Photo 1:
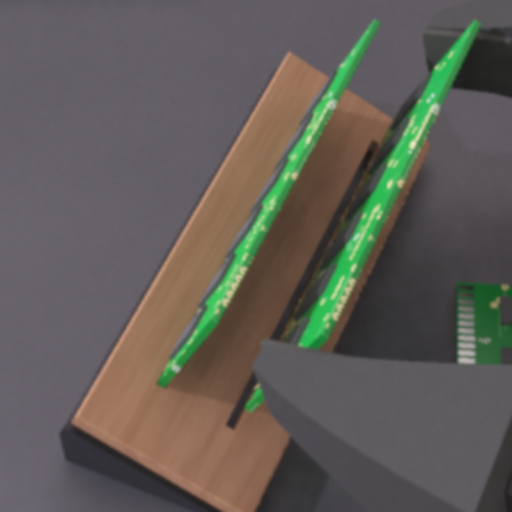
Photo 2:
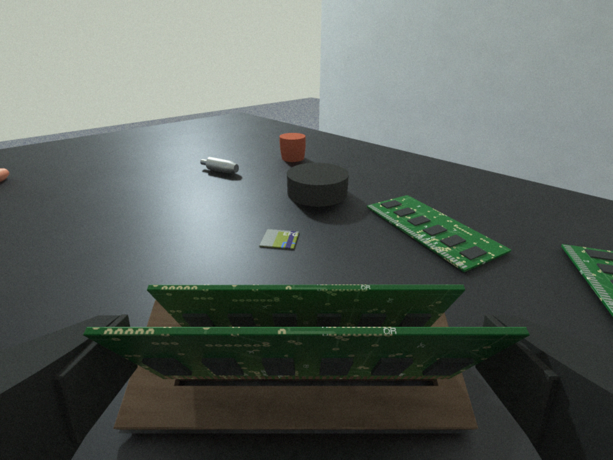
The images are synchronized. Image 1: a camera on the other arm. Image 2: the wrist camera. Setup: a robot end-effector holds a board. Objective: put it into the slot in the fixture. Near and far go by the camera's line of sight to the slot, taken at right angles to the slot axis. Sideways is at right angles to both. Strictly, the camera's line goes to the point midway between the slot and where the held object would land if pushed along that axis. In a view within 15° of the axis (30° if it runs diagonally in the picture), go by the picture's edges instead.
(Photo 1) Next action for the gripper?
It's lined up and straight, so guide it straight in.
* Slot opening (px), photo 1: (308, 274)
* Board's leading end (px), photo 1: (326, 256)
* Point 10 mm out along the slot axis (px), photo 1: (325, 255)
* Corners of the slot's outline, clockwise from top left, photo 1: (370, 143), (378, 148), (237, 425), (228, 419)
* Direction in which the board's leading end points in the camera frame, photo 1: [-0.37, 0.35, 0.86]
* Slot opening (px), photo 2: (306, 382)
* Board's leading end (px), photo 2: (306, 376)
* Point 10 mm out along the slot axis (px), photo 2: (306, 375)
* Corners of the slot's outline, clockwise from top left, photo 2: (179, 378), (432, 378), (434, 386), (178, 386)
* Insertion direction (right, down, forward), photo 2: [0.00, 0.60, 0.80]
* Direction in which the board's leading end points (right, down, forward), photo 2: [0.00, 0.61, 0.80]
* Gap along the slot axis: 9.9 mm
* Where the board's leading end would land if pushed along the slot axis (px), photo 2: (306, 382)
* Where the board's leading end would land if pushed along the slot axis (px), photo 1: (309, 274)
